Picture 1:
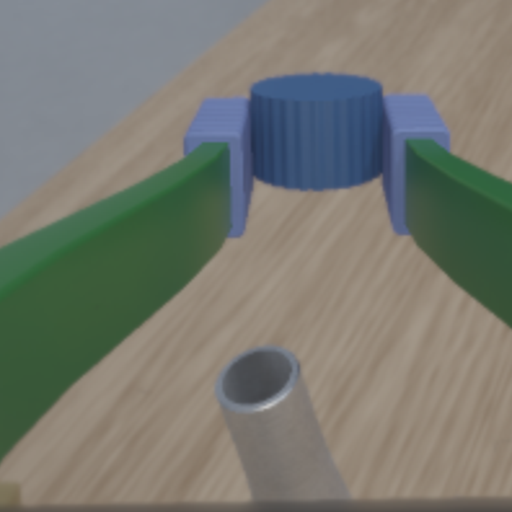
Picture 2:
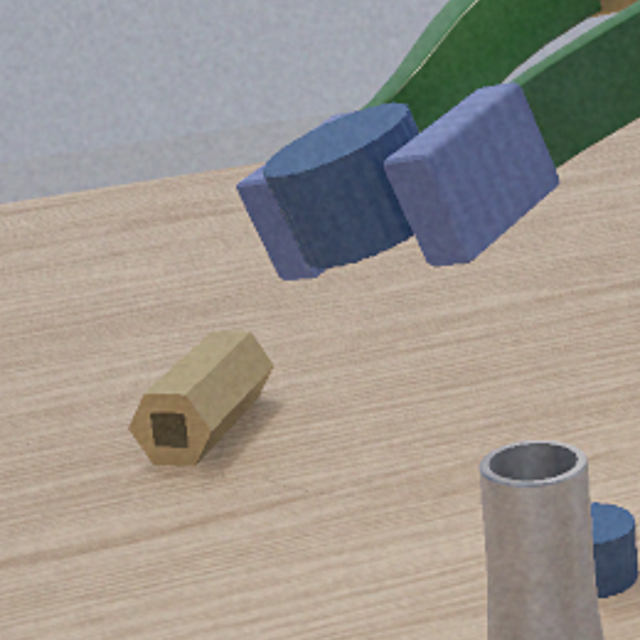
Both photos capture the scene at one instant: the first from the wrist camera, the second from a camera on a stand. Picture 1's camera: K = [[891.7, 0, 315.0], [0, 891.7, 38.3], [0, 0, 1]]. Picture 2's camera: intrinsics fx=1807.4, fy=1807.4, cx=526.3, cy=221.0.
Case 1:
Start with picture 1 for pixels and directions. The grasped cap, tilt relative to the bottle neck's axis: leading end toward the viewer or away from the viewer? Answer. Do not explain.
toward
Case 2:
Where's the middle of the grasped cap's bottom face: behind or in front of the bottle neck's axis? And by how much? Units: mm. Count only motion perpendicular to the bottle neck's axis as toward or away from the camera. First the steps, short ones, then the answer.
Picture 1: leading end at [317, 169], bottle neck at [256, 376]
Picture 2: leading end at [377, 229], bottle neck at [533, 461]
Let g be the gap along the axis, d the offset away from picture 1's camera, and s the offset to the right in picture 1
s ≈ 19.2 mm
In picture 1 it looks 24.8 mm out along the axis: 0.76 g + 0.65 d - 0.05 s = 24.8
In picture 2 it looks 31.4 mm out along the axis: 0.91 g - 0.37 d + 0.19 s = 31.4
Solving: g = 31.6 mm, d = 2.7 mm
Answer: 2.7 mm behind
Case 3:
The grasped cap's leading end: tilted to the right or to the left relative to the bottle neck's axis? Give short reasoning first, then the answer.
Leading end at [317, 169]
10 mm back along its center line: [316, 107]
If it were straight, that would be at [301, 114]
The difference has a component of 17.1 px to the right
At about 6.5 px/mm, that's 17.1 / 6.5 = 2.6 mm
Its rear end leans asin(2.6 / 10) = 15° that way, so its leading end points to the left
Answer: left
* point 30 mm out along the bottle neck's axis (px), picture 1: [204, 227]
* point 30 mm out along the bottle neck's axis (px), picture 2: [518, 246]
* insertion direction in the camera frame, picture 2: [0.06, 0.96, 0.29]
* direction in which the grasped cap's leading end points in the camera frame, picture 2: [0.38, 0.87, 0.31]
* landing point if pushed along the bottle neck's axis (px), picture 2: [397, 451]
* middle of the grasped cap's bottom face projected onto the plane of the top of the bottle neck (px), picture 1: [362, 326]
